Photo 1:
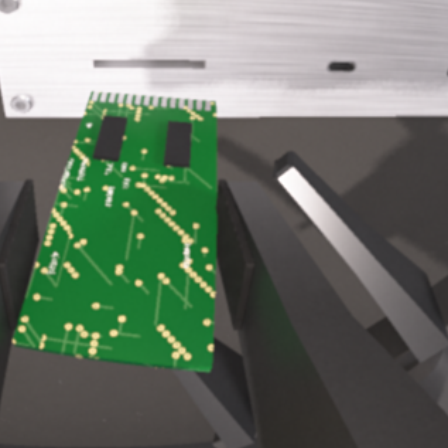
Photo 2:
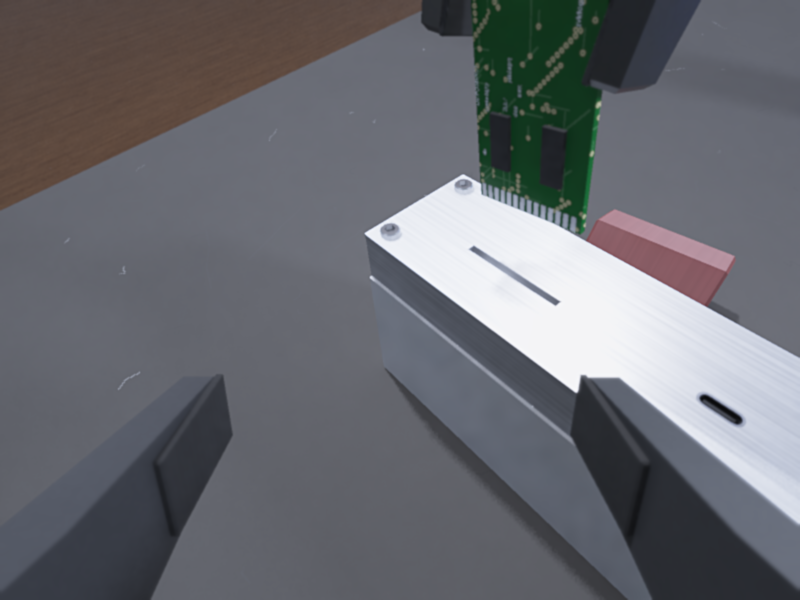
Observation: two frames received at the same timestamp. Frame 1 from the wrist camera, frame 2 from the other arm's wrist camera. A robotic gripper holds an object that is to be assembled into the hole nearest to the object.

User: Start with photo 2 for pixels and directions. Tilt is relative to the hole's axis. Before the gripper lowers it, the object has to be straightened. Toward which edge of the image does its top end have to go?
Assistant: Right

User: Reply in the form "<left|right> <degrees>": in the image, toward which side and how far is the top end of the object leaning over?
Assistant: left 7

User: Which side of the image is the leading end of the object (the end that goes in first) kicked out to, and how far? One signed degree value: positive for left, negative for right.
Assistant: -7°

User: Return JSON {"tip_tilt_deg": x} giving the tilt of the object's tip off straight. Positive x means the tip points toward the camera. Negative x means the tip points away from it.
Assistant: {"tip_tilt_deg": 4}

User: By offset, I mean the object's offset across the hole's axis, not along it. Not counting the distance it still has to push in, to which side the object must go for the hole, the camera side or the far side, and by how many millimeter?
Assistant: To the camera side, 2.2 mm.

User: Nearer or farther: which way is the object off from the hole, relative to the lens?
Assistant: Farther

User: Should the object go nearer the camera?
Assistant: Yes

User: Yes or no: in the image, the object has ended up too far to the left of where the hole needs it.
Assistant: No

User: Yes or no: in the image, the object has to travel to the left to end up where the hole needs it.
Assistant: Yes

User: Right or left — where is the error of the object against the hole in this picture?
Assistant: Right
